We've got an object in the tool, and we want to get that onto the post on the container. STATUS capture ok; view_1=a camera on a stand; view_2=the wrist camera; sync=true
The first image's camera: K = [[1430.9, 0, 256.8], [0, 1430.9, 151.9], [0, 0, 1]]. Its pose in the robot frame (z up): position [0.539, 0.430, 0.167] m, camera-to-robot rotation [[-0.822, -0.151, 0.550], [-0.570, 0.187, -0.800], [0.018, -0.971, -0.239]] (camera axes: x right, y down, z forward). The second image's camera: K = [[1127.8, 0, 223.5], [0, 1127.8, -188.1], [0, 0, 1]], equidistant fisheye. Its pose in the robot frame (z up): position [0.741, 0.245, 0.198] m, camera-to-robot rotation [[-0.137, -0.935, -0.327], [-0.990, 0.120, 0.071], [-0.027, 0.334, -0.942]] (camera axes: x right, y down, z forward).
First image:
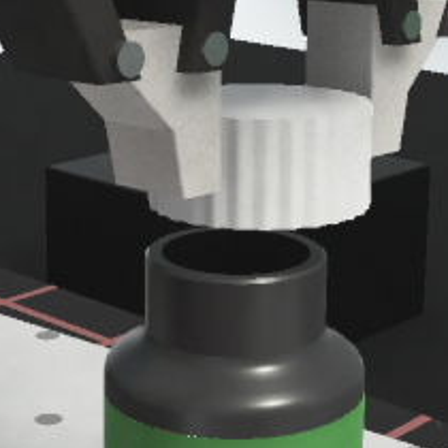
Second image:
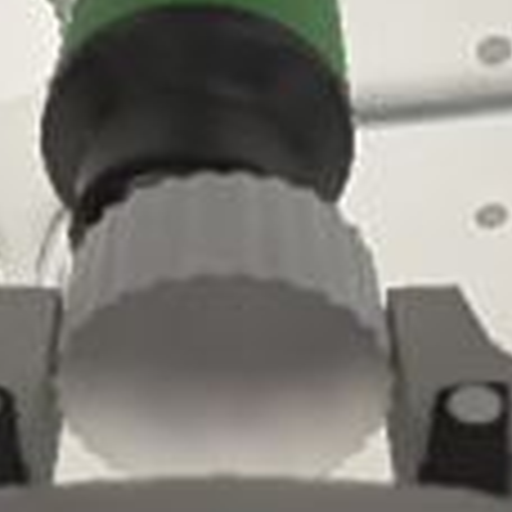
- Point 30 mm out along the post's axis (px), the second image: (171, 454)
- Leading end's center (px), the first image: (259, 202)
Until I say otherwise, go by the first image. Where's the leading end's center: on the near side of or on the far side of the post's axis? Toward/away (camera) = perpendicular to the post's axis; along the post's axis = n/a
Far side
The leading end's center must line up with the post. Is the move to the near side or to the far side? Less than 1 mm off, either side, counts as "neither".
Near side
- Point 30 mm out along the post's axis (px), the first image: (239, 53)
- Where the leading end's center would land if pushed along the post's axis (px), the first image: (258, 246)
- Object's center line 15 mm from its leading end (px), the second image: (223, 392)
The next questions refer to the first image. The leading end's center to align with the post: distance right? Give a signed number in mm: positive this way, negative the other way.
-3.3
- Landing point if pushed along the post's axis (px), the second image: (225, 252)
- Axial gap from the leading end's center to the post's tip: 6.8 mm
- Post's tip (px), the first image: (236, 250)
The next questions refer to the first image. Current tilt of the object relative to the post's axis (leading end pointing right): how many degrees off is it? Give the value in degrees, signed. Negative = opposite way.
1
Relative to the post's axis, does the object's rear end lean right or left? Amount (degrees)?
Left, 1°
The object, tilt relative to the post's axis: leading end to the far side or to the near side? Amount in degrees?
Near side, 3°
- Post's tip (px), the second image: (188, 246)
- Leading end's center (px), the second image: (223, 293)
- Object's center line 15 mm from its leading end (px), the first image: (260, 104)
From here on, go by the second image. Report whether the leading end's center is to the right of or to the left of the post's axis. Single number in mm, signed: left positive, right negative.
-4.1
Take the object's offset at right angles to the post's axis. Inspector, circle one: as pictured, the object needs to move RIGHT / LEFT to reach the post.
Left
